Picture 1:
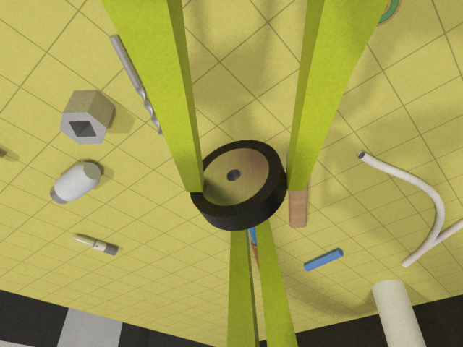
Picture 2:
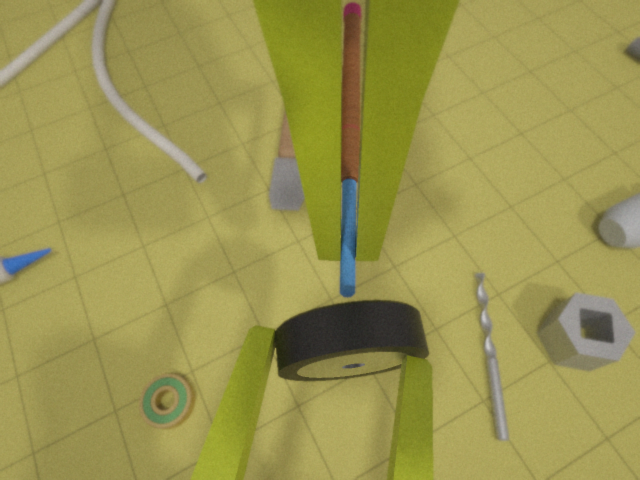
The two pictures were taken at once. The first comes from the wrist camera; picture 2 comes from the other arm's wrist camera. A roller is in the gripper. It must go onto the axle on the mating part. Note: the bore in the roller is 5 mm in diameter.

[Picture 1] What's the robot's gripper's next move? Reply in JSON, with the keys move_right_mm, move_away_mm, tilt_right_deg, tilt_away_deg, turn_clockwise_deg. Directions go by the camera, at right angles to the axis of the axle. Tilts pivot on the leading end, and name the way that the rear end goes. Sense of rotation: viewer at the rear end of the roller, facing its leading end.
{"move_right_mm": 0.3, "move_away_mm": 1.5, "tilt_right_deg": 9, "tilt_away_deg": -2, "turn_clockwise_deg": 0}
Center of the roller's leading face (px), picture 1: x=242, y=191
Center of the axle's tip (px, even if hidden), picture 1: x=245, y=199
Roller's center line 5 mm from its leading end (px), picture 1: x=238, y=183
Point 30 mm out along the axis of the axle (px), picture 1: x=230, y=141
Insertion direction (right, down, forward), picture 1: [0.19, 0.65, 0.74]
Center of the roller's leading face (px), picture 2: x=347, y=323
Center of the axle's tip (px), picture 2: x=347, y=296
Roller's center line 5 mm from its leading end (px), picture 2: x=350, y=345
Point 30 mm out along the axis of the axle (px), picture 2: x=344, y=437
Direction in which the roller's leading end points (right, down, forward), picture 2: [-0.12, -0.89, 0.44]
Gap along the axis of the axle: 6.8 mm
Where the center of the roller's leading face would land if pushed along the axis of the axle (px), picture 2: x=347, y=294
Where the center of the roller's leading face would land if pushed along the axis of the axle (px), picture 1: x=245, y=202
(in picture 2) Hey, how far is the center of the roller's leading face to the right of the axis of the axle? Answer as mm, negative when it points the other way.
0.0
